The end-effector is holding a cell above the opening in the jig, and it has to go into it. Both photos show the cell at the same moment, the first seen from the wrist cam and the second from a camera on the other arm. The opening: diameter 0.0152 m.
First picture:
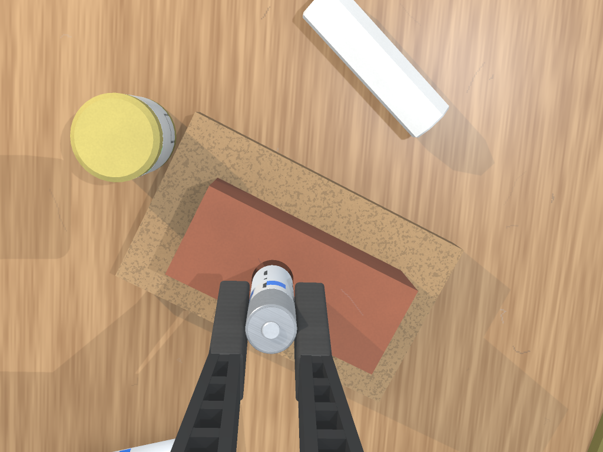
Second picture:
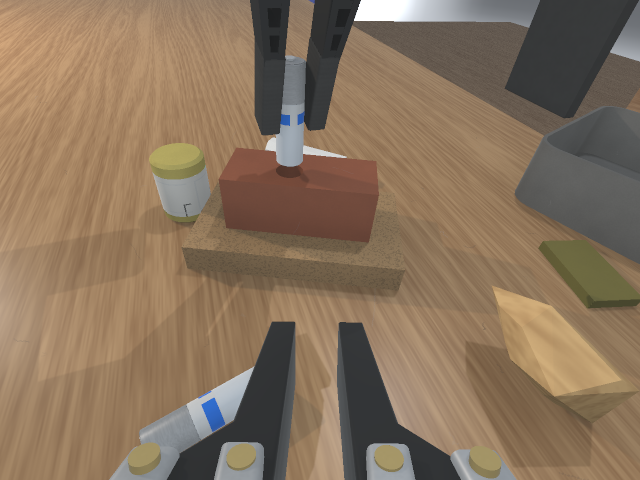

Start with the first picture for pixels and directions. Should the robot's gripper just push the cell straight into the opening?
Yes. It's lined up and straight, so slide it straight in.
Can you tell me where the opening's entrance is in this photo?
x=272, y=280
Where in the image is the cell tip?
x=272, y=284
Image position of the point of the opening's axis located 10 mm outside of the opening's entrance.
x=272, y=287
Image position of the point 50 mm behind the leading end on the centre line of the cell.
x=271, y=329
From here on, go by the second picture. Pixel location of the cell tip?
x=289, y=160
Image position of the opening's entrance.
x=289, y=170
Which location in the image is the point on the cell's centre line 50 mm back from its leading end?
x=289, y=59
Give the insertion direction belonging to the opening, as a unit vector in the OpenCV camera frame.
[-0.06, 0.74, 0.67]
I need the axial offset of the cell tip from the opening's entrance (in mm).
6.4 mm
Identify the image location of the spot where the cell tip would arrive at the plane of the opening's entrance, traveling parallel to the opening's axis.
x=289, y=170
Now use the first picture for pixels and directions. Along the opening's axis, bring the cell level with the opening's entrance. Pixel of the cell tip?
x=272, y=280
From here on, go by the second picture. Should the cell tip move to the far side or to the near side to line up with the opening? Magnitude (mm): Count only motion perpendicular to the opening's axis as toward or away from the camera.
0.0 mm
